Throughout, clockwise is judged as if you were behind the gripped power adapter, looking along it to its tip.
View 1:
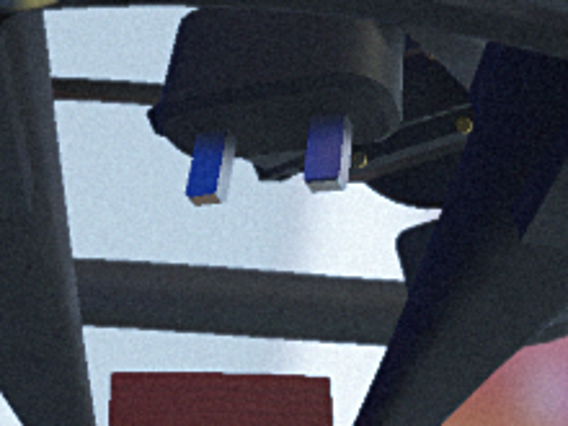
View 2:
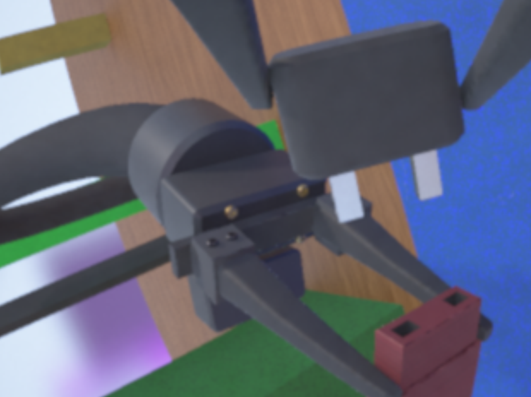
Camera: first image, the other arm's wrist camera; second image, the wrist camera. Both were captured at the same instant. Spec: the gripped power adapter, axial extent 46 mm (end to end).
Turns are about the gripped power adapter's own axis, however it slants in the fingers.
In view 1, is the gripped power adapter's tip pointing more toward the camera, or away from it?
Toward
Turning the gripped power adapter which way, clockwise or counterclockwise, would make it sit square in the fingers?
Clockwise
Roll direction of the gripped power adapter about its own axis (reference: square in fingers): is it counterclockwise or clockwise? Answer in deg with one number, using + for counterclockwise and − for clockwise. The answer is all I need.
9
